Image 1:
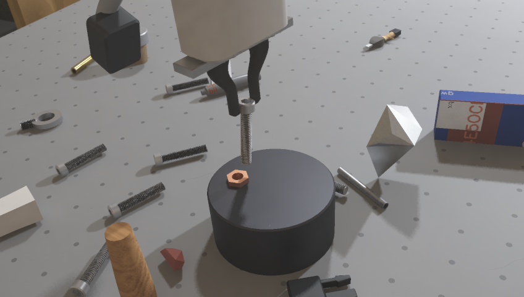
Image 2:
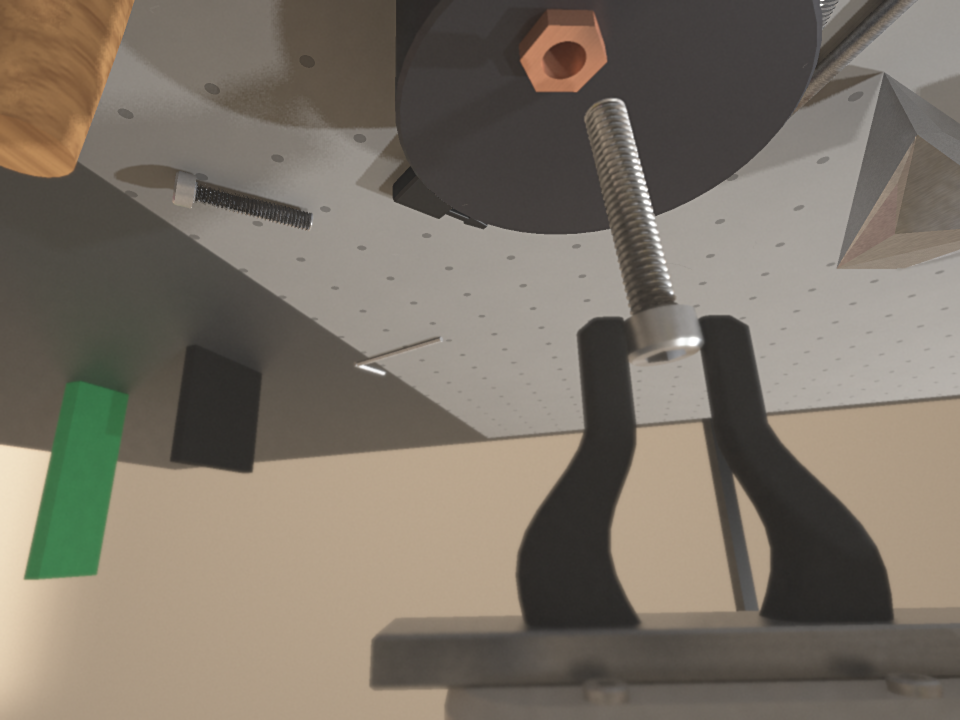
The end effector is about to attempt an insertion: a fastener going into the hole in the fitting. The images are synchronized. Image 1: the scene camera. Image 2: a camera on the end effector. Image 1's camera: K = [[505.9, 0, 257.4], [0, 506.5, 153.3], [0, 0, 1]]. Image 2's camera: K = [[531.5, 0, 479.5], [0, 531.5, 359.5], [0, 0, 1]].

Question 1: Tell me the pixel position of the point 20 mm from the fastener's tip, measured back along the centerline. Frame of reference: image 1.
(246, 138)

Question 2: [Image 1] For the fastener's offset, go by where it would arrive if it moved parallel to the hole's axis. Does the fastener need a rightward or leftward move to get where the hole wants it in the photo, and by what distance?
Leftward, 7.5 mm

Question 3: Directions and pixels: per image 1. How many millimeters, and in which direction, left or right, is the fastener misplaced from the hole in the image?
7.5 mm, right

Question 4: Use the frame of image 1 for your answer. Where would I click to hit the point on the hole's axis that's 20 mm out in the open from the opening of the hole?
(234, 154)

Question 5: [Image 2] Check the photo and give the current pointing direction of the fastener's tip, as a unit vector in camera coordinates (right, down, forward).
[-0.13, -0.95, 0.29]

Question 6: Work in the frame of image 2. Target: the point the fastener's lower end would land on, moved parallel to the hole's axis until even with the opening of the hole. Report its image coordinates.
(598, 72)

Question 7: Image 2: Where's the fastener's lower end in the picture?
(604, 112)

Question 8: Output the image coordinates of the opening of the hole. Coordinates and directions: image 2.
(563, 60)

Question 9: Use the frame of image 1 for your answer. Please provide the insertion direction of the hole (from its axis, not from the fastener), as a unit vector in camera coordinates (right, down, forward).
[0.08, 0.81, 0.58]

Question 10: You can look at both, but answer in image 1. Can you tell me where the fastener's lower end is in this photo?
(246, 162)

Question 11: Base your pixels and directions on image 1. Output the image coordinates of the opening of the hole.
(237, 176)

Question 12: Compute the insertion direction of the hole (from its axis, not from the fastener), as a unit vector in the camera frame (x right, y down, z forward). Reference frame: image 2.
[-0.04, -0.95, 0.32]

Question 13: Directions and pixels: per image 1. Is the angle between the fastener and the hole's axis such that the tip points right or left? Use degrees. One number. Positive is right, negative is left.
-5

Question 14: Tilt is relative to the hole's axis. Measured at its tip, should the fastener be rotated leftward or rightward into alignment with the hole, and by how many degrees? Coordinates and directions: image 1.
Rightward, 5°

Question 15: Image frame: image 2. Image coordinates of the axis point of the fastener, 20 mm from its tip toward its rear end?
(627, 201)

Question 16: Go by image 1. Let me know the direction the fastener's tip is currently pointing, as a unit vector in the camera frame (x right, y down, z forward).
[-0.01, 0.84, 0.55]

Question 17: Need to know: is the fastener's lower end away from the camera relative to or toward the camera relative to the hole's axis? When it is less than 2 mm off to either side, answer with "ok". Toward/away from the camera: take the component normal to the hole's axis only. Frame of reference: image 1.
away

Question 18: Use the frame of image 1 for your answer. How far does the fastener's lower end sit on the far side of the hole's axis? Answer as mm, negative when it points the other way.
+2.6

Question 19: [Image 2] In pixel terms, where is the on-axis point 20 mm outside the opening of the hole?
(574, 145)

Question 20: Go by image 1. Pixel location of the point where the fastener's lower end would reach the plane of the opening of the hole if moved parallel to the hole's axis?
(247, 172)

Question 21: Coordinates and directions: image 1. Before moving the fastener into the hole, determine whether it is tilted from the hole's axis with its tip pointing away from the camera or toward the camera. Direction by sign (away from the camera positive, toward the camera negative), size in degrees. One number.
-2

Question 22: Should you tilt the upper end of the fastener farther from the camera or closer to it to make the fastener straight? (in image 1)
closer

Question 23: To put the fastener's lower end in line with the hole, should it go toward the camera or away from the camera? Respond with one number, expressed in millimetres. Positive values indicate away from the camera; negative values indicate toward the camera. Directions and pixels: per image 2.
-4.9

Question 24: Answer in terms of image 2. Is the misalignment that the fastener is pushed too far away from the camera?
Yes

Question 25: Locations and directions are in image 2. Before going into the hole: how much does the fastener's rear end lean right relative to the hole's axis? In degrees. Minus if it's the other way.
+5
